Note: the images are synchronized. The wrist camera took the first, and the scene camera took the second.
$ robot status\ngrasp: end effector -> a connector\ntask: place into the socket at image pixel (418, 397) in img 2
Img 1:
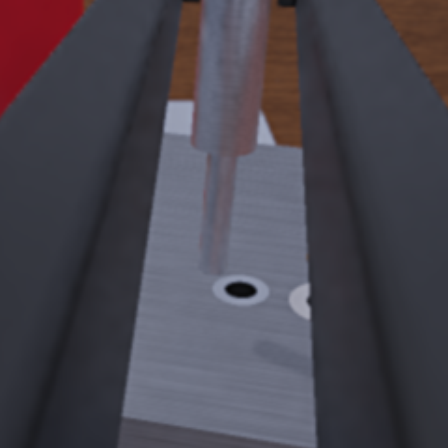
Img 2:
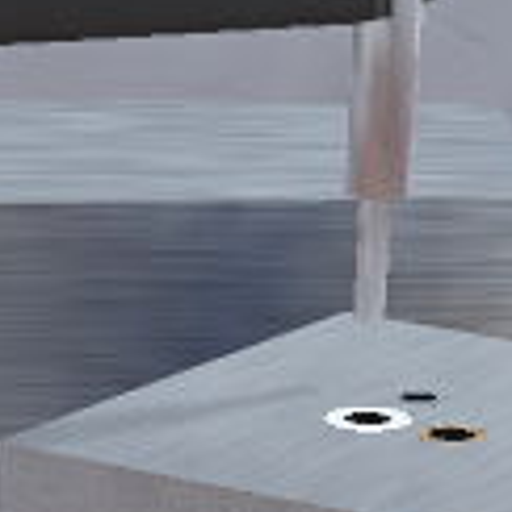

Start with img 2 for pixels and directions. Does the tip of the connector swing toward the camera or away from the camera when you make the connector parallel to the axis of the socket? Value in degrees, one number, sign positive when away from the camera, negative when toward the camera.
-4
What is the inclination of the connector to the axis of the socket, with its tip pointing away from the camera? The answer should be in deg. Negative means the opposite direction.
4
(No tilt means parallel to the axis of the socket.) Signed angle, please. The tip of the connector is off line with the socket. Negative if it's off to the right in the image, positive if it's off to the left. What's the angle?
3°
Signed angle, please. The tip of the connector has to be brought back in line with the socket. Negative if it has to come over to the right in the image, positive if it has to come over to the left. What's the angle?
-3°
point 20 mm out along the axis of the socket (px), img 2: [420, 248]
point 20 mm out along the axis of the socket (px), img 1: [248, 162]
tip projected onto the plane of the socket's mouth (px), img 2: [368, 382]
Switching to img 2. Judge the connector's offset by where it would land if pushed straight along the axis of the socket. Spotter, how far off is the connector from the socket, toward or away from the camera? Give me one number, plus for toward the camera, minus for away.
-7.2 mm
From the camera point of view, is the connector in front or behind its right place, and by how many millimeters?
Behind, 7.2 mm
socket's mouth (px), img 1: [240, 290]
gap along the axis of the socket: 7.9 mm
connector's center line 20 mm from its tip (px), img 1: [224, 129]
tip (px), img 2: [368, 323]
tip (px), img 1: [211, 271]
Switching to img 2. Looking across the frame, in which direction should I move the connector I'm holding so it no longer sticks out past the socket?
To the right.
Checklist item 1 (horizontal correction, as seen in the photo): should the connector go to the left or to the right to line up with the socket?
Right
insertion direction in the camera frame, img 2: [-0.05, 0.94, 0.35]
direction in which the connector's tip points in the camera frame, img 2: [-0.10, 0.91, 0.40]
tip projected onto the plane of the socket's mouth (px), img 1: [209, 322]
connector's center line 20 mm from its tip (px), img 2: [377, 176]
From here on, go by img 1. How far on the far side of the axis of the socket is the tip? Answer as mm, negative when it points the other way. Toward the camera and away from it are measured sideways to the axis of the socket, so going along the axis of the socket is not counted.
-8.8
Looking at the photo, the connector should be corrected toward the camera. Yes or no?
No
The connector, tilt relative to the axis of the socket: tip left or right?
left
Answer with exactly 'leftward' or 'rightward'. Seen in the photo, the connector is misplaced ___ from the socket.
leftward
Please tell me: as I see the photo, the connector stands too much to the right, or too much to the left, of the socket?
Too much to the left
